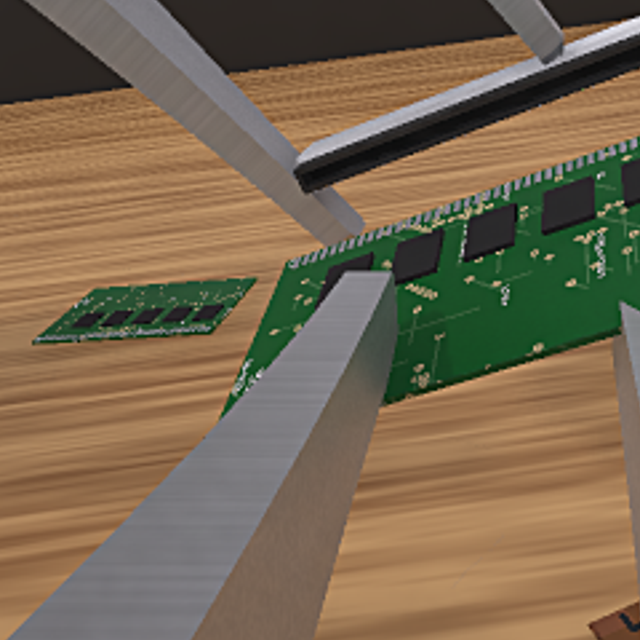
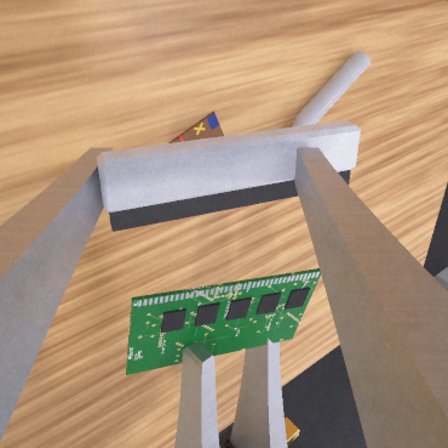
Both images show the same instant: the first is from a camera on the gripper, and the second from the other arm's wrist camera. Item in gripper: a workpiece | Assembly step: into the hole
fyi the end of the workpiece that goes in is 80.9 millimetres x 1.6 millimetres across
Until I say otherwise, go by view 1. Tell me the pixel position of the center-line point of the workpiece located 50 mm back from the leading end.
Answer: [449, 379]

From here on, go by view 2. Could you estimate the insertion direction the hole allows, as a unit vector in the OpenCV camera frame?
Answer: [0.00, -0.92, -0.39]

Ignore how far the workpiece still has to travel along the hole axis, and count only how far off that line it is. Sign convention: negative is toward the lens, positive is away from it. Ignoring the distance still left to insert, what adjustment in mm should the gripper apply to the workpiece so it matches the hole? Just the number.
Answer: -8

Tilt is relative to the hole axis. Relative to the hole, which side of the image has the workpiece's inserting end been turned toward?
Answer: Right

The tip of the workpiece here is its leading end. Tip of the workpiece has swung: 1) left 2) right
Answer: 2

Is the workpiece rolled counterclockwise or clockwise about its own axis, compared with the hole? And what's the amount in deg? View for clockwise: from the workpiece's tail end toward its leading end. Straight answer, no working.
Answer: Counterclockwise, 1°

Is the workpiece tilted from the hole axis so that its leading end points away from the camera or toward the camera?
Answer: Toward

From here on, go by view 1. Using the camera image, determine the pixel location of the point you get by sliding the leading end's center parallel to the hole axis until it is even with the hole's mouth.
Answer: [492, 146]

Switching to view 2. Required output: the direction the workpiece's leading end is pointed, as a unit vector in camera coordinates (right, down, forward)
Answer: [0.17, -0.82, -0.55]

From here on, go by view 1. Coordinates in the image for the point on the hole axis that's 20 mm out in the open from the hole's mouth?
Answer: [462, 137]

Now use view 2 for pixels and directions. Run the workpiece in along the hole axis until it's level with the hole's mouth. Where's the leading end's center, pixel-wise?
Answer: [236, 192]

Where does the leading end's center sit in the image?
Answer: [235, 282]

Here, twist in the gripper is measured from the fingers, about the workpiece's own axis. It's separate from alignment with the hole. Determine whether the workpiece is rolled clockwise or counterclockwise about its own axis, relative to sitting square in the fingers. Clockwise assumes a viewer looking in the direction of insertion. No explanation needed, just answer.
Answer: Counterclockwise

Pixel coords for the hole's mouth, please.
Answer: [239, 203]

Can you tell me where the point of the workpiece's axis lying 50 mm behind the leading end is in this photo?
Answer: [215, 353]

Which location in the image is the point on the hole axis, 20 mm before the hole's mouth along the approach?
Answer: [238, 251]

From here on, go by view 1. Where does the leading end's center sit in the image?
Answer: [477, 197]

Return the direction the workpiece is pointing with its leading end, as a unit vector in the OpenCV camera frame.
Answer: [0.02, -0.60, 0.80]

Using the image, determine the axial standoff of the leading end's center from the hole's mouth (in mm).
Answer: 41 mm

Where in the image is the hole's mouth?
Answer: [470, 117]
